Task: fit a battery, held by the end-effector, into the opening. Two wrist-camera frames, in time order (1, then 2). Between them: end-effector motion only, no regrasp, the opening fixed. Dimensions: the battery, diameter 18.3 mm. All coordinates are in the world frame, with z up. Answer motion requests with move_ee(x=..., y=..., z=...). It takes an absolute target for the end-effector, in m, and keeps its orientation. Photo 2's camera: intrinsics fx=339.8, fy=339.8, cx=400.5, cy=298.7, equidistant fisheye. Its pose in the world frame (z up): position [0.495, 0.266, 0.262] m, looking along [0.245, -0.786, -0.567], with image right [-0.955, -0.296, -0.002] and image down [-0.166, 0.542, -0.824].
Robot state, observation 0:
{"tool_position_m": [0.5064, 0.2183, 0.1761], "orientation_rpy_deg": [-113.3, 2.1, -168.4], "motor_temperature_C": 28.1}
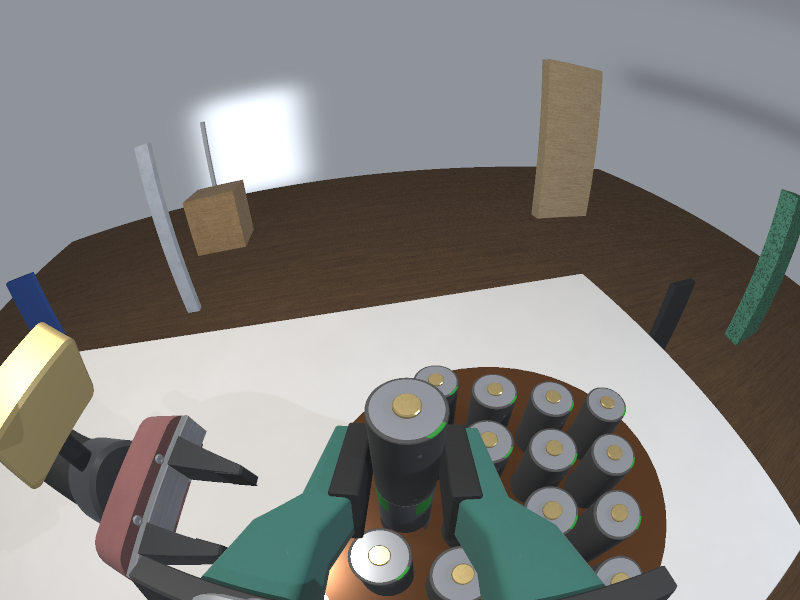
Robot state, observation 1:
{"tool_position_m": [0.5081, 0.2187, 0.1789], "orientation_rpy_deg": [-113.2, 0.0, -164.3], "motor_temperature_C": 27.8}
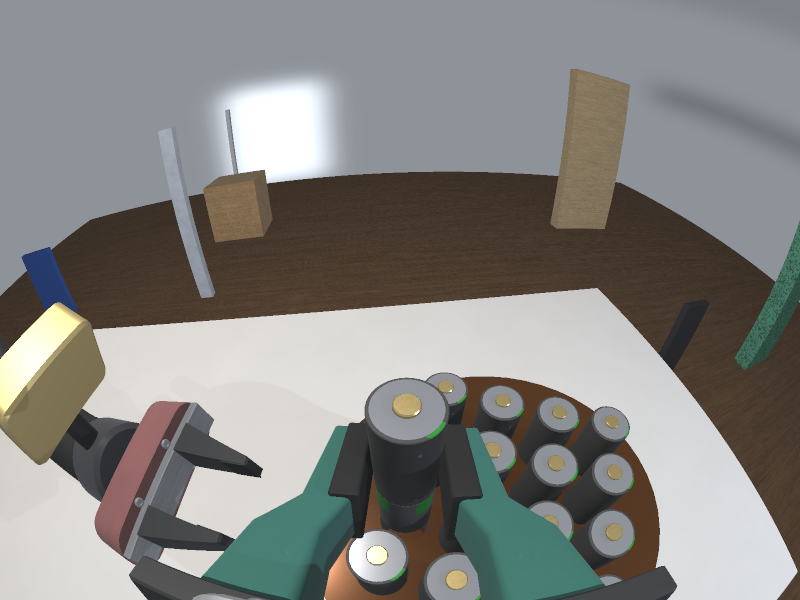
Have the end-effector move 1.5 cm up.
move_ee(x=0.5081, y=0.2187, z=0.1939)

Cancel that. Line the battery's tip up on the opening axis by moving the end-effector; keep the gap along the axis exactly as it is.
move_ee(x=0.5081, y=0.2186, z=0.1789)

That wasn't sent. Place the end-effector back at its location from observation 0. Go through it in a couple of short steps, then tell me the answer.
Now at [0.5081, 0.2187, 0.1789]
Move by [-0.0017, -0.0004, -0.0028]
x: 0.5081 - 0.0017 = 0.5064
y: 0.2187 - 0.0004 = 0.2183
z: 0.1789 - 0.0028 = 0.1761
Final answer: move_ee(x=0.5064, y=0.2183, z=0.1761)

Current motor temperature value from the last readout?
27.8 C
